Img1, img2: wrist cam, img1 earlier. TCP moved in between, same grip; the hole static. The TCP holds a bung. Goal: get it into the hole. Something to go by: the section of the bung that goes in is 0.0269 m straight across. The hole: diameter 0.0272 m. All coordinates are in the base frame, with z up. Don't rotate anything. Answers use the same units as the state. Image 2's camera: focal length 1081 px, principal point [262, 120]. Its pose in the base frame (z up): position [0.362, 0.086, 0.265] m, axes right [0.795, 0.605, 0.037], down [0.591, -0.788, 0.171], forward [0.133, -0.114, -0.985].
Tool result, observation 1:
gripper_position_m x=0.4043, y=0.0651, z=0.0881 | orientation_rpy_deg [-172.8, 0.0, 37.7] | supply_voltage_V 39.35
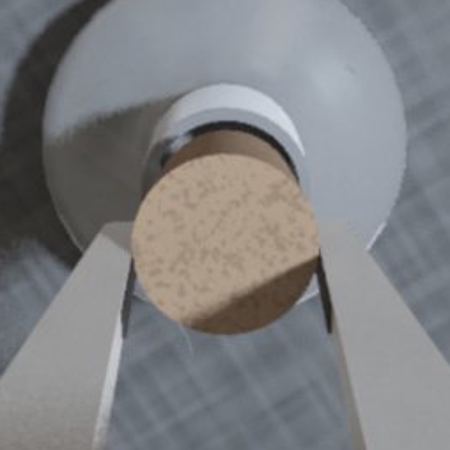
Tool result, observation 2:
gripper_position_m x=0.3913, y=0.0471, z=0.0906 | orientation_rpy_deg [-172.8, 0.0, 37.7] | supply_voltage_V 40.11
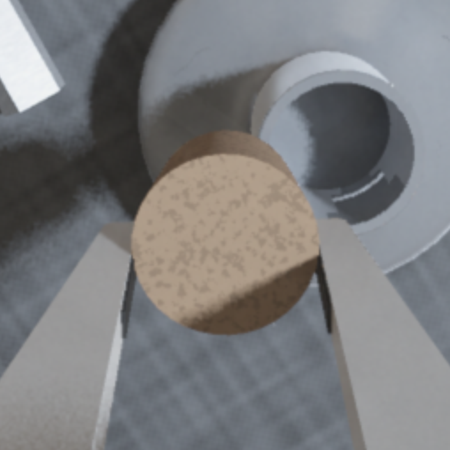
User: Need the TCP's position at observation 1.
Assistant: x=0.4043, y=0.0651, z=0.0881

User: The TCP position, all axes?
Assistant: x=0.3913, y=0.0471, z=0.0906

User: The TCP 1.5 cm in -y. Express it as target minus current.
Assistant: x=0.0000, y=-0.0150, z=0.0000
